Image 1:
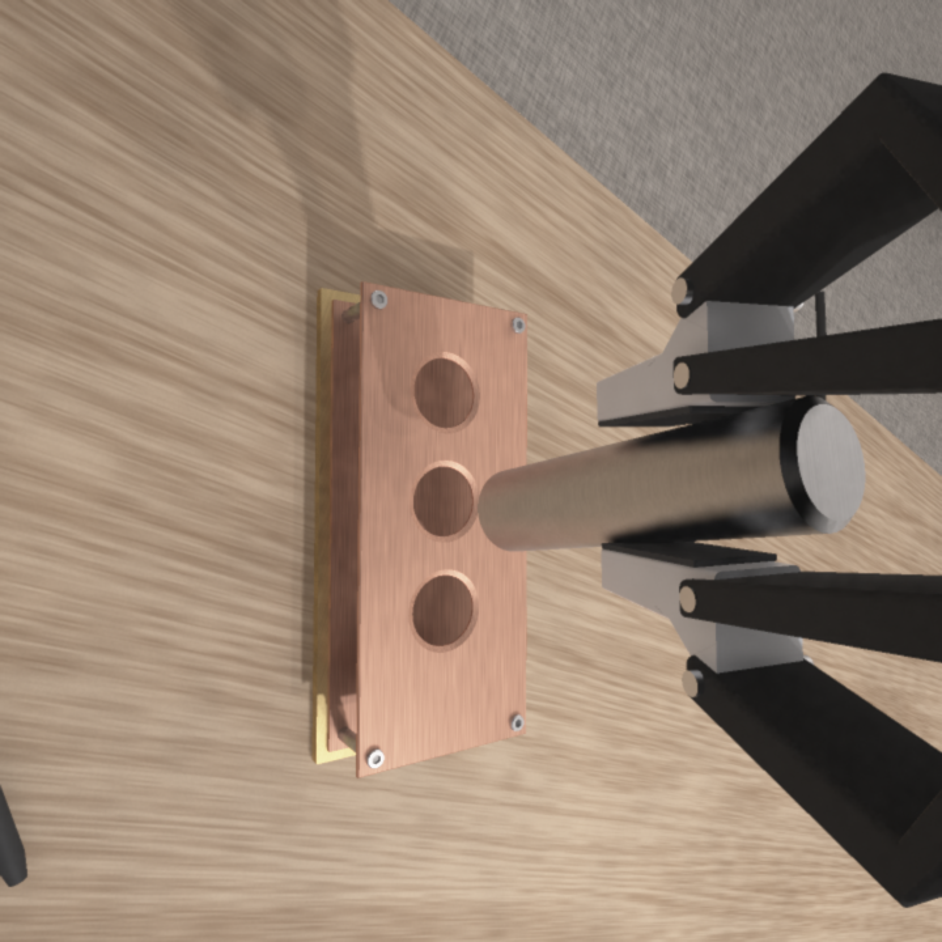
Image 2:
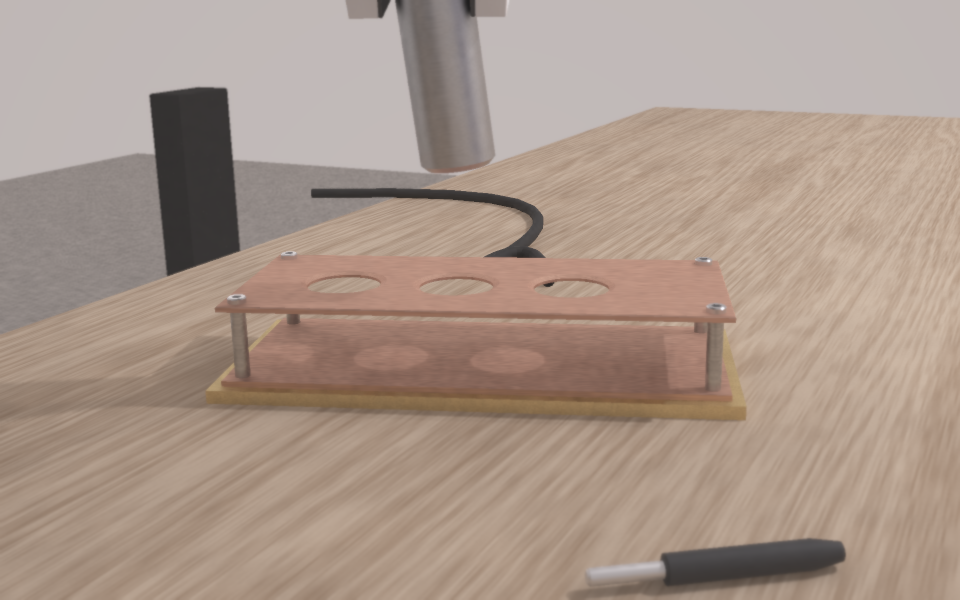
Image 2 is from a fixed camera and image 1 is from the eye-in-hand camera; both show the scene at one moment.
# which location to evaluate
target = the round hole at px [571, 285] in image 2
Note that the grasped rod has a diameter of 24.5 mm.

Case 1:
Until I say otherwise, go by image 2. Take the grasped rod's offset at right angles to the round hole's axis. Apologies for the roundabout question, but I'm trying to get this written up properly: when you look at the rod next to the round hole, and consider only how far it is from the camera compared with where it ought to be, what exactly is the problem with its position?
It's too far from the camera

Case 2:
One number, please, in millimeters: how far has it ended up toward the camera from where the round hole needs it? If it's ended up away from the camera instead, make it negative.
-1.2 mm

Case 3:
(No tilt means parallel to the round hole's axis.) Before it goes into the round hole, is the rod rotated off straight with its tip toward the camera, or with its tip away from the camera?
It's rotated with its tip away from the camera.

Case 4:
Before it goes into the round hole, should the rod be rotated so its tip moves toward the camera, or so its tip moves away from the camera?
It should be rotated so its tip moves toward the camera.

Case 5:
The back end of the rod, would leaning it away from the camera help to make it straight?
Yes

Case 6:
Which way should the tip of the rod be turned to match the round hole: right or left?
Left

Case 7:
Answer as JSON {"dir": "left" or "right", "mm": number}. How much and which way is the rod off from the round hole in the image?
{"dir": "left", "mm": 36.6}

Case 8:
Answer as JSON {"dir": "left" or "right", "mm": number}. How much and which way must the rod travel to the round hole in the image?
{"dir": "right", "mm": 36.6}
